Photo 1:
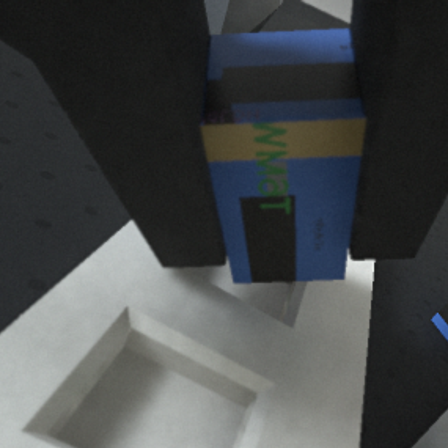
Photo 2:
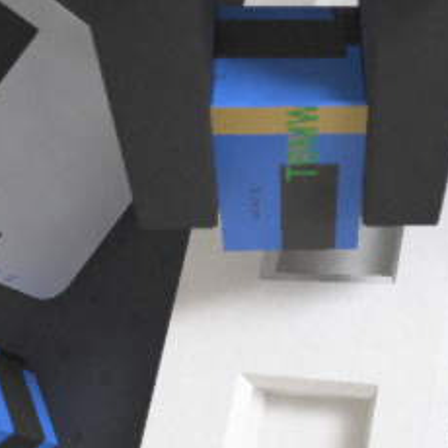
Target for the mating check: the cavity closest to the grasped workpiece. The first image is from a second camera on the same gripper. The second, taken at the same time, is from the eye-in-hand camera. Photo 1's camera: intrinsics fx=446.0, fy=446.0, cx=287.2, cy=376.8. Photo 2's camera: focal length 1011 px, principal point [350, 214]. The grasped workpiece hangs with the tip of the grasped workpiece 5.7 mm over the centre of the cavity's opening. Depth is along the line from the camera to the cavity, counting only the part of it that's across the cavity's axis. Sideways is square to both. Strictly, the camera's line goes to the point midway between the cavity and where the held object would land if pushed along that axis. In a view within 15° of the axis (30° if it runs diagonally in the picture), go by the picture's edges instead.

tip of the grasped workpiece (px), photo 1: [287, 241]
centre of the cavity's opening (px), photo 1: [249, 262]
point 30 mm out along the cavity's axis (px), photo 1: [356, 61]
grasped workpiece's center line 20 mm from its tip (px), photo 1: [282, 114]
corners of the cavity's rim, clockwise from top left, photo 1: [217, 213], [304, 265], [286, 318], [181, 259]
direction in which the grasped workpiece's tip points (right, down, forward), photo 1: [0.03, 0.46, 0.89]
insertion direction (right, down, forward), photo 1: [-0.47, 0.61, 0.64]
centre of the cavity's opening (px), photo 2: [337, 208]
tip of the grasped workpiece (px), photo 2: [290, 201]
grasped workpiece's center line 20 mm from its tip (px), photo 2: [288, 83]
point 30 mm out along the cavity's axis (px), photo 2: [205, 105]
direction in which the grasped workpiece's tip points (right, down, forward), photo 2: [-0.04, 0.64, 0.77]
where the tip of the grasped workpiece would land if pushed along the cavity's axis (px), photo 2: [312, 217]
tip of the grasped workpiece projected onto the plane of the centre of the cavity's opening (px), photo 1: [270, 270]
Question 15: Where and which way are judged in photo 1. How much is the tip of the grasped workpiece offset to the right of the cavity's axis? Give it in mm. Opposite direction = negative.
+3.5
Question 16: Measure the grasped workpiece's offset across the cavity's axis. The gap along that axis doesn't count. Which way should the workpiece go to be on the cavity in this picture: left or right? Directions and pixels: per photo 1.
left
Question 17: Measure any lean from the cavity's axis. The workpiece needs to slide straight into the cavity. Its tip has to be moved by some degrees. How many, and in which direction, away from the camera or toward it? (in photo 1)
24 degrees, toward the camera.
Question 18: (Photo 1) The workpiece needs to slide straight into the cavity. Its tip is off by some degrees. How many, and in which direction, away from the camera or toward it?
24 degrees, away from the camera.
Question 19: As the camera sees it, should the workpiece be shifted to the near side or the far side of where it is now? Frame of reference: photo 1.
the near side
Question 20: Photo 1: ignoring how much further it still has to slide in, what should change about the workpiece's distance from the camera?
make it closer
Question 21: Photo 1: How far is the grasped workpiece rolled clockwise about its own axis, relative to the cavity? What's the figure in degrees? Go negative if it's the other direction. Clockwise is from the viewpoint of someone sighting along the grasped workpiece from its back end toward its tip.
-17
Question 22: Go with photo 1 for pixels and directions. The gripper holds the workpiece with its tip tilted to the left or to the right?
The tip is tilted to the right.
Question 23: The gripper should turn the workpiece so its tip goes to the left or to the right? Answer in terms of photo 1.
So the tip goes to the left.
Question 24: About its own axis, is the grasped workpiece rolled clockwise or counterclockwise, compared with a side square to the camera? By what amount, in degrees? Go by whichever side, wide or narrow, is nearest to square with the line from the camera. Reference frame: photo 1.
0 degrees
